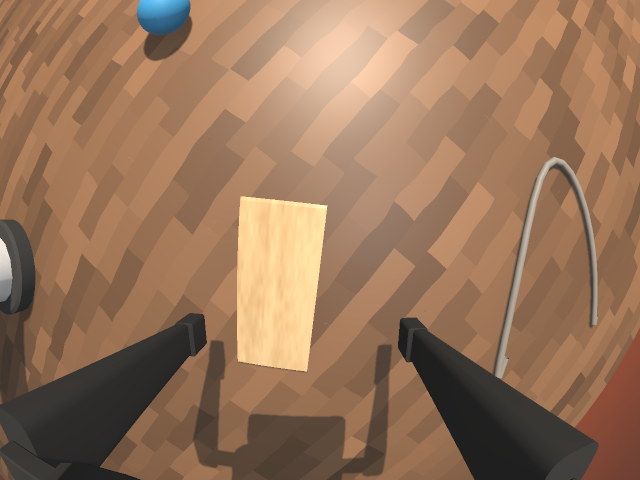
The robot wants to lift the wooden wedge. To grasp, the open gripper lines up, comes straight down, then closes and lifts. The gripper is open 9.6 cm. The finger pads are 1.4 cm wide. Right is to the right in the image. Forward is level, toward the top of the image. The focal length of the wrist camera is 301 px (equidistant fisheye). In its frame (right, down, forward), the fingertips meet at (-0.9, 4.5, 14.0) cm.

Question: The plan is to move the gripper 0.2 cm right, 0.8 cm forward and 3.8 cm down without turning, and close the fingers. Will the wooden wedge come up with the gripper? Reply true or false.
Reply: true

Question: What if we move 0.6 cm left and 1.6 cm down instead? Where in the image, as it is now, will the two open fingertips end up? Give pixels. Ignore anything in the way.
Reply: (206, 319) and (381, 323)

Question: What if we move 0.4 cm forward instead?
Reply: (205, 321) and (399, 325)

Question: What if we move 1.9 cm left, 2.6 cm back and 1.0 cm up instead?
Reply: (171, 378) and (359, 391)

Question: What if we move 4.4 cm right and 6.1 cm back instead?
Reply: (295, 431) and (459, 420)
